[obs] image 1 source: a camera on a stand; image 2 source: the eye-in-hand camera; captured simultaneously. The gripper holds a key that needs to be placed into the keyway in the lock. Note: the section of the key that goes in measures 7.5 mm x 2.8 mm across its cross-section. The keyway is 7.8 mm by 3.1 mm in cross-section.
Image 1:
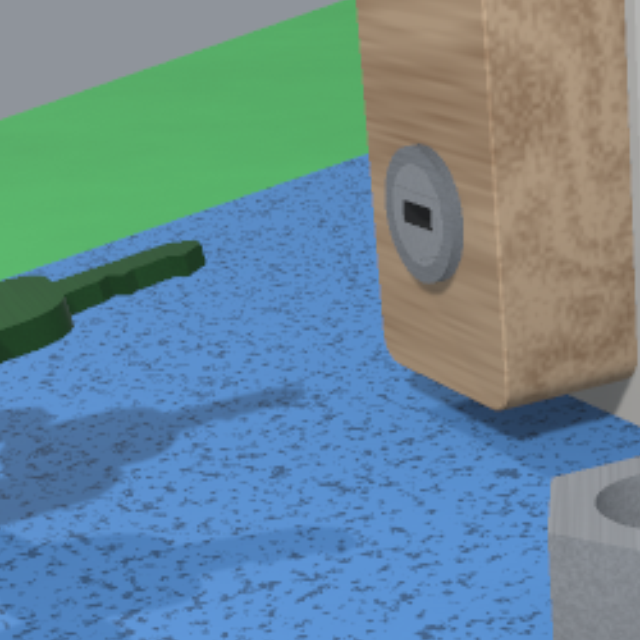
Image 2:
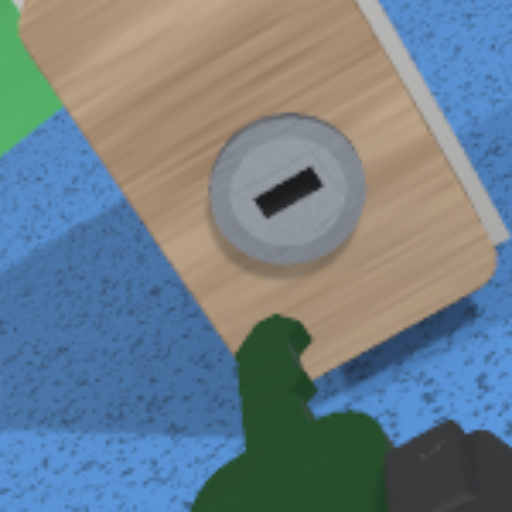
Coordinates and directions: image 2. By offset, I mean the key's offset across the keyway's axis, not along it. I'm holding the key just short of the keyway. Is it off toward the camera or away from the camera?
It's off away from the camera.

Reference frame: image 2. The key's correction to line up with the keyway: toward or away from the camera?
Toward

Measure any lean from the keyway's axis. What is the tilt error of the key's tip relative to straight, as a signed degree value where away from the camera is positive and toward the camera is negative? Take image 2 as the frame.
-12°

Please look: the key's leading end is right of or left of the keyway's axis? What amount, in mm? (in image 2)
Left, 5 mm

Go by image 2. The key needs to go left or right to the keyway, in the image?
Right

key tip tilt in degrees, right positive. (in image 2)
2
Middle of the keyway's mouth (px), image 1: x=417, y=215
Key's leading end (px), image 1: x=201, y=251
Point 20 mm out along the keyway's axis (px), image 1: x=277, y=240
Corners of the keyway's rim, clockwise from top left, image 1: x=402, y=199, x=430, y=208, x=432, y=231, x=404, y=221
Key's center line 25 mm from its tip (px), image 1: x=6, y=318
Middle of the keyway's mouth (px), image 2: x=288, y=192
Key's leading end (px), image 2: x=272, y=327
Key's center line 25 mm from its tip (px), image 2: x=295, y=499
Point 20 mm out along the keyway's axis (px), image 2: x=305, y=261
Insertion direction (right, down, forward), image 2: [-0.12, -0.47, 0.87]
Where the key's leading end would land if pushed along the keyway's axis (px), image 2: x=253, y=221
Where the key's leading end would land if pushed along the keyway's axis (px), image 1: x=399, y=215

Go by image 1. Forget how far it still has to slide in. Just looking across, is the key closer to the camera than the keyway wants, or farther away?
farther away
